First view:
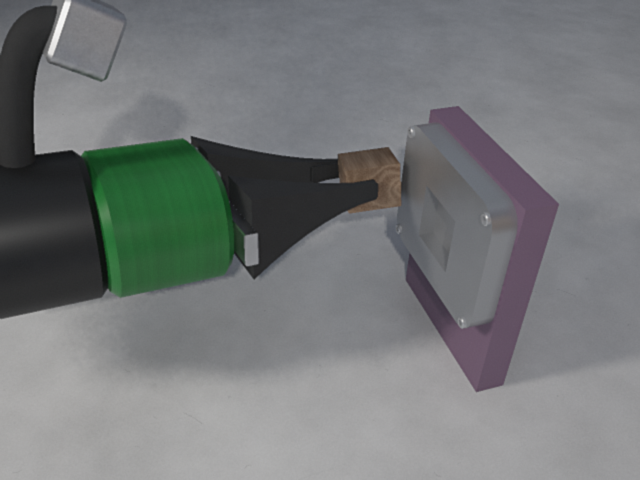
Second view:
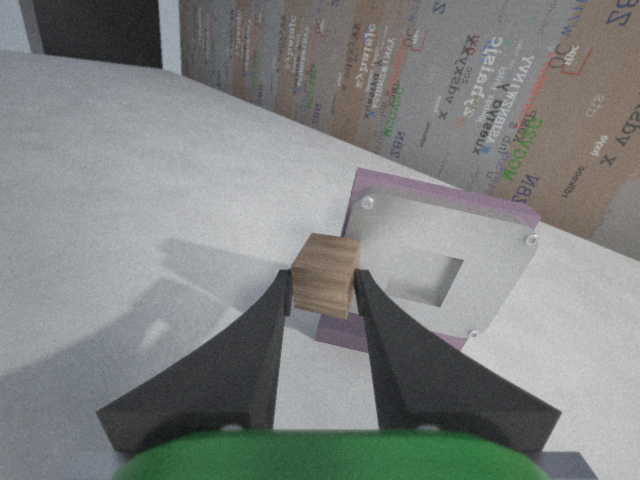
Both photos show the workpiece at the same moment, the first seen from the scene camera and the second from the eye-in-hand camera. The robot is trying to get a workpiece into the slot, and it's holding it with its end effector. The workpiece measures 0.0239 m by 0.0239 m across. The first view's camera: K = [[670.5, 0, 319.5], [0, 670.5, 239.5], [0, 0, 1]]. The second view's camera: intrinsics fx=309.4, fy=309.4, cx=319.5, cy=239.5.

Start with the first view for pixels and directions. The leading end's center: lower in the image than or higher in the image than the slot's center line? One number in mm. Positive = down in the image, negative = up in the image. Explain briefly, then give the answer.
Leading end at (395,176), slot at (435,228)
Gap along the axis ≈ 2.7 mm
Pushed straight in, it lands at (399,175)
Its miss has a component of 58.7 px up in the image
Scale that way ≈ 1.99 px/mm
Offset = 58.7 / 1.99 = 29.5 mm
Answer: -29.5

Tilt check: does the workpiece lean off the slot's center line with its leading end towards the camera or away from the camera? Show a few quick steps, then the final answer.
If it were straight, the workpiece would be seen about 68° from end-on
It's seen about 78° from end-on
Its tail end leans 78 - 68 = 10° away from the camera, so its leading end points towards the camera
Answer: Towards

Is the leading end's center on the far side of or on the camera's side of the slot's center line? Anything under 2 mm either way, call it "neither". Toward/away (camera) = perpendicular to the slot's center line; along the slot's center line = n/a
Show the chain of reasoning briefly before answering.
The first view: leading end at (395,176), slot at (435,228)
The second view: leading end at (335,256), slot at (421,278)
Let g be the gap along the axis, d the offset away from the first view's camera, and s the offset downward in the first view
s ≈ -29.5 mm
In the first view it looks 15.8 mm out along the axis: 0.91 g + 0.42 d + 0.02 s = 15.8
In the second view it looks -36.6 mm across the axis (right is positive): -0.99 d + 0.13 s = -36.6
Solving: g = 2.7 mm, d = 33.1 mm
Answer: Far side

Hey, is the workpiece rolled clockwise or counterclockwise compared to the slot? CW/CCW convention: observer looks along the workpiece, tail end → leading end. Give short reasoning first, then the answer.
Across its leading end, its midline runs from (394,154) to (395,196)
Matched to the slot, that would run from (395,156) to (394,194)
So it's rolled about 11° counterclockwise
Answer: Counterclockwise
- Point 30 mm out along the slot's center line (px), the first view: (377,239)
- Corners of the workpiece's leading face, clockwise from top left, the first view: (388,146), (400,163), (401,206), (390,187)
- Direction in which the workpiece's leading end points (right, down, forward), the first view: [0.99, -0.15, 0.09]
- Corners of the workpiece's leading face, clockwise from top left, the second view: (312,232), (361,239), (358,279), (313,271)
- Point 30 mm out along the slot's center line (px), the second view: (432,320)
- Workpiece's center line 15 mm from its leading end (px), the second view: (327,274)
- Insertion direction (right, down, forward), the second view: [0.13, -0.48, 0.87]
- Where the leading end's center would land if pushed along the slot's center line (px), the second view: (336,253)
